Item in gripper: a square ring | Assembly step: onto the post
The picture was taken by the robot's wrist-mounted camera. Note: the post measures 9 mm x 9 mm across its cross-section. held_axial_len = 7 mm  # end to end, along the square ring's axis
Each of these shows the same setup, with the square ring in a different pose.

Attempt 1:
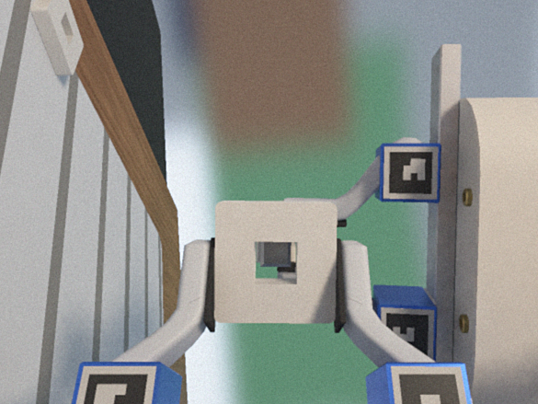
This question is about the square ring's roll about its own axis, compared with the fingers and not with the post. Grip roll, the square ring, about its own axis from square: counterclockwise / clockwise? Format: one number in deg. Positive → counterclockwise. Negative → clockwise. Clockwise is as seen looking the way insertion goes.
0.0

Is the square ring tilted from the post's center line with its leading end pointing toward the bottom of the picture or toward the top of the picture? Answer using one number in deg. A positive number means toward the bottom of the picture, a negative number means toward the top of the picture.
0.0

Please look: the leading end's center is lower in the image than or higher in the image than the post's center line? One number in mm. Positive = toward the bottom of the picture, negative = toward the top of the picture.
0

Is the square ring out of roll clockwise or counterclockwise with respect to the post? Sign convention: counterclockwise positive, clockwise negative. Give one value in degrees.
0.0

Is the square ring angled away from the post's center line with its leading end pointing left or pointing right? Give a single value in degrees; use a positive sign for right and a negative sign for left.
0.0

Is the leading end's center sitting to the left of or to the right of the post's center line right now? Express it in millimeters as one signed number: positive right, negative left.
0

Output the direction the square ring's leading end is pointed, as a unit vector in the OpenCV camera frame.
[-0.03, -0.04, 1.00]

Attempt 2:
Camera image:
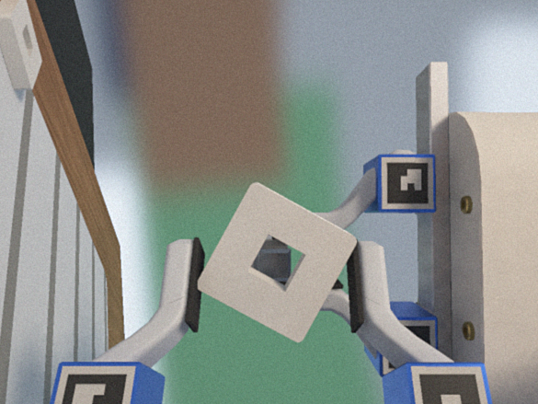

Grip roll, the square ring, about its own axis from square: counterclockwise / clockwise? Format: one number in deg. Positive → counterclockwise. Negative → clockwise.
-28.2

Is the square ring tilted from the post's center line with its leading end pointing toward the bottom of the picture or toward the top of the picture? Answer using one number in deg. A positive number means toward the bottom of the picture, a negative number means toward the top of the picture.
-5.1

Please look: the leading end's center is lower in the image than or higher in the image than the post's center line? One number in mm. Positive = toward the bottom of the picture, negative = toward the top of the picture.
-2

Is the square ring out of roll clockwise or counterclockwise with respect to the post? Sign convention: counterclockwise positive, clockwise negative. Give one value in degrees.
-28.2

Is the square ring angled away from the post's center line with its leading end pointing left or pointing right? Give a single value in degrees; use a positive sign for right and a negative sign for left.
8.2

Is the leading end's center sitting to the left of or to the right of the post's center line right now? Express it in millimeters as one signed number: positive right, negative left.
0

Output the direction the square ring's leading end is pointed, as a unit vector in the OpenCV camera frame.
[-0.03, -0.04, 1.00]

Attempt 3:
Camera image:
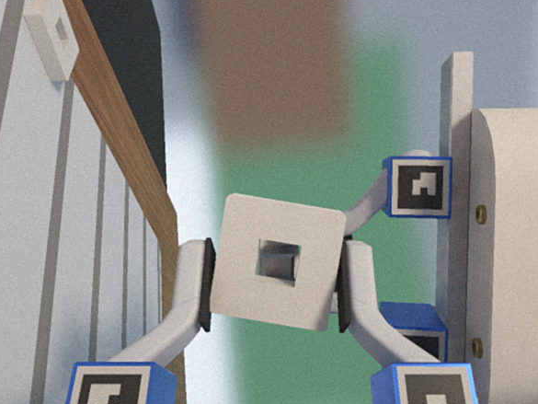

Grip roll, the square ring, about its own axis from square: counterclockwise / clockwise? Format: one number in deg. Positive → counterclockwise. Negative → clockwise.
-8.7

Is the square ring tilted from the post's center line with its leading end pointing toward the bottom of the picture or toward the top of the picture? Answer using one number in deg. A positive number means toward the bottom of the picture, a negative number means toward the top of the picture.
0.0

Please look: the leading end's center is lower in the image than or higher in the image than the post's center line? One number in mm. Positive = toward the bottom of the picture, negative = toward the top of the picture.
-4

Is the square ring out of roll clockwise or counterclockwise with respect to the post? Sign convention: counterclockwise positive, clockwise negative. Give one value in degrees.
-8.7

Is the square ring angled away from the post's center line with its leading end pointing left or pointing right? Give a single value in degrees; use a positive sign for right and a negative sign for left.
2.4

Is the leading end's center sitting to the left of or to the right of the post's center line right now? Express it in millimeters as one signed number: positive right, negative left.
0

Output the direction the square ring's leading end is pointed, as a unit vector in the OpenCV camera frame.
[0.01, -0.03, 1.00]

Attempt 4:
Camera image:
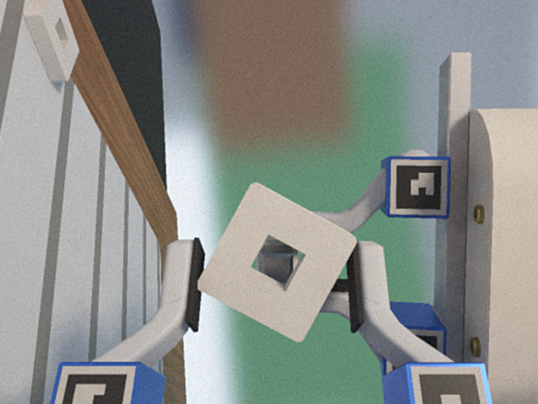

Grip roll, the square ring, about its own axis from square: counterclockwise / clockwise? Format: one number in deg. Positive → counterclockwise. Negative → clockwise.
-27.9

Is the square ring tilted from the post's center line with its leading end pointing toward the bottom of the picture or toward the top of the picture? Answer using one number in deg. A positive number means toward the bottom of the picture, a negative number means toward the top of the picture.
0.0

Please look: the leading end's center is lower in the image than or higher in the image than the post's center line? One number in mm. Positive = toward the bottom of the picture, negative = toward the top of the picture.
-4

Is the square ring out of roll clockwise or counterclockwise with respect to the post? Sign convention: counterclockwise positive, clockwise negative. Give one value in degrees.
-27.9

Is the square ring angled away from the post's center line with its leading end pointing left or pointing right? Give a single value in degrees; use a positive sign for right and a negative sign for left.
0.0

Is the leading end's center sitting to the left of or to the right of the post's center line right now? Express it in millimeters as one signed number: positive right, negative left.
0

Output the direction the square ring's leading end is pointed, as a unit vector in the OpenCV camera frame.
[-0.03, -0.04, 1.00]

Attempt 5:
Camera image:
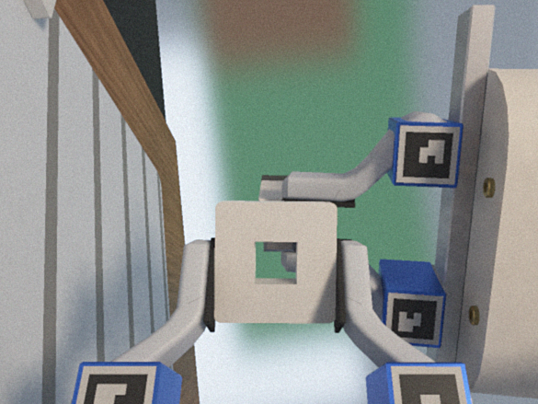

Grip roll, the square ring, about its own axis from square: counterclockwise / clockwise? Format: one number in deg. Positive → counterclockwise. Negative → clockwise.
0.0

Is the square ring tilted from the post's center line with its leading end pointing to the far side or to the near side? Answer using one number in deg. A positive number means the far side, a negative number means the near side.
10.6

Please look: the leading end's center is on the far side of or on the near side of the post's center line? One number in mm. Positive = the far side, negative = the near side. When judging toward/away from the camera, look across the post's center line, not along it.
5

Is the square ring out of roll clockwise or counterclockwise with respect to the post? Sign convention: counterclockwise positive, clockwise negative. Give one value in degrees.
0.0

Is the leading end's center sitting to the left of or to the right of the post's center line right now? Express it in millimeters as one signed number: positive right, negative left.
-1

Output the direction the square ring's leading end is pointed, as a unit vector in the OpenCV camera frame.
[-0.03, -0.04, 1.00]

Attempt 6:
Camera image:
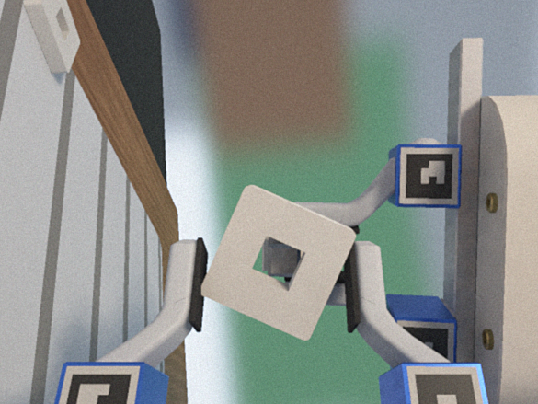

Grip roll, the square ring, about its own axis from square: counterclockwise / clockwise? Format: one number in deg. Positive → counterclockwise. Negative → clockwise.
-23.2

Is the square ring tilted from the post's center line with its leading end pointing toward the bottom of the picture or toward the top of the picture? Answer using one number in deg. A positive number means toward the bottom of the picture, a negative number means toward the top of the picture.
-0.8

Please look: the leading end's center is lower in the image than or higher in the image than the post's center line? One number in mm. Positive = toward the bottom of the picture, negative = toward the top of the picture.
-1

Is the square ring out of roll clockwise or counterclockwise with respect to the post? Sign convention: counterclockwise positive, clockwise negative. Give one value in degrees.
-23.2

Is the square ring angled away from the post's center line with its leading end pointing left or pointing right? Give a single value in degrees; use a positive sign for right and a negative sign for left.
2.1

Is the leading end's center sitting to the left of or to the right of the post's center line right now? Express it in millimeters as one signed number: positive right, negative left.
-2

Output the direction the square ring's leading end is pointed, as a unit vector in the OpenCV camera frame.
[0.01, -0.05, 1.00]
